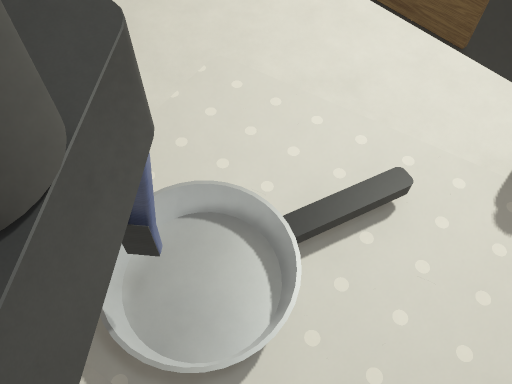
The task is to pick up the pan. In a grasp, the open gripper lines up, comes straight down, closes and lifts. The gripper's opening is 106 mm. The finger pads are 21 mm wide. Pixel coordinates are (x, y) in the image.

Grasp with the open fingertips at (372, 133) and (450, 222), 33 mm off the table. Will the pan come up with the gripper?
No
